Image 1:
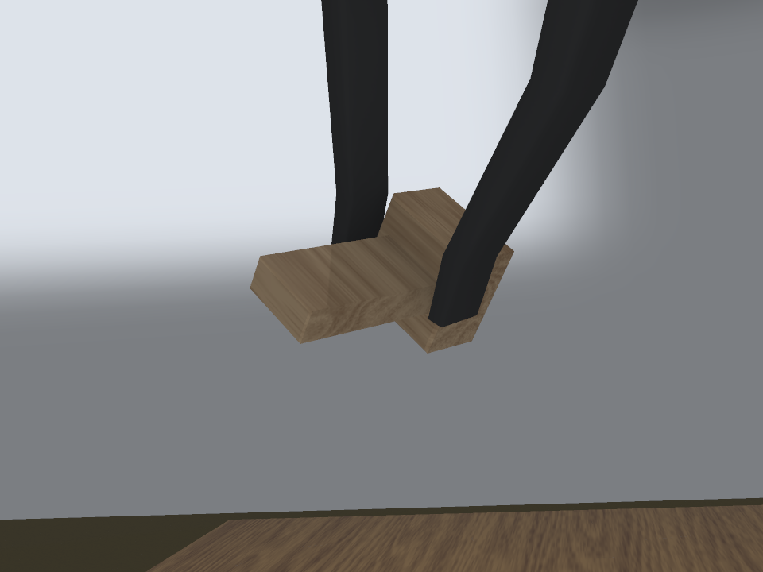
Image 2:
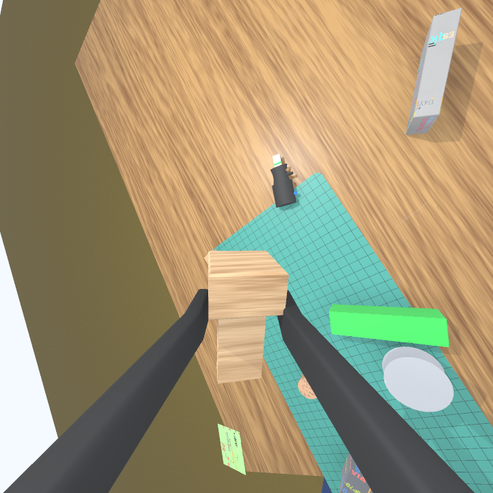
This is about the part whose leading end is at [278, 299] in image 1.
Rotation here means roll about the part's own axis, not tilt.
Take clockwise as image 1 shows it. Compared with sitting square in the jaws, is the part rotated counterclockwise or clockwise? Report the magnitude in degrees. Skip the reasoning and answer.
Clockwise, 10 degrees

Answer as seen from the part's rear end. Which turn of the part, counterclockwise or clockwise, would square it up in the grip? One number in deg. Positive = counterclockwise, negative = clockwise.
-10
